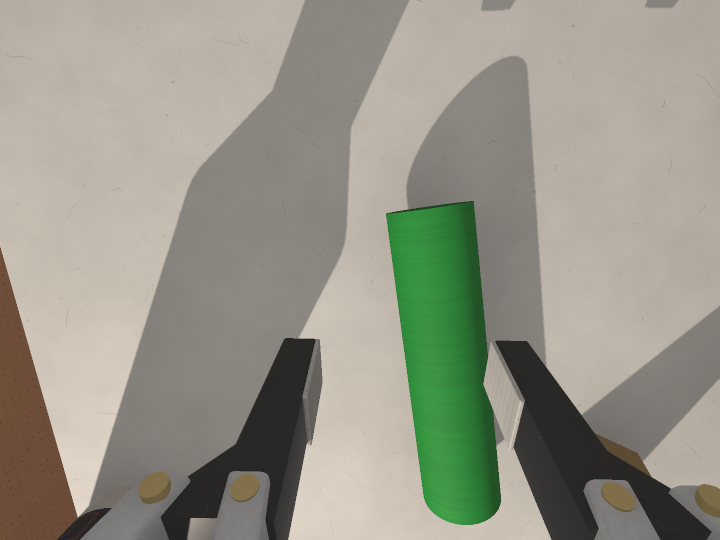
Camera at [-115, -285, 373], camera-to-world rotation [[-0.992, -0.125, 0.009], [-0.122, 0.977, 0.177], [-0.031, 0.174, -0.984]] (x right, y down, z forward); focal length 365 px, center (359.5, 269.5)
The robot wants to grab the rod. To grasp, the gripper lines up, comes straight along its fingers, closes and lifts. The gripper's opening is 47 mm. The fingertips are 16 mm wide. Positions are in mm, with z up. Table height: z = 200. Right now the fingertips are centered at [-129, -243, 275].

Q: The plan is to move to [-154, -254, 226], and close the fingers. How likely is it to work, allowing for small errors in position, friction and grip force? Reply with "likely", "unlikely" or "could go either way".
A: could go either way
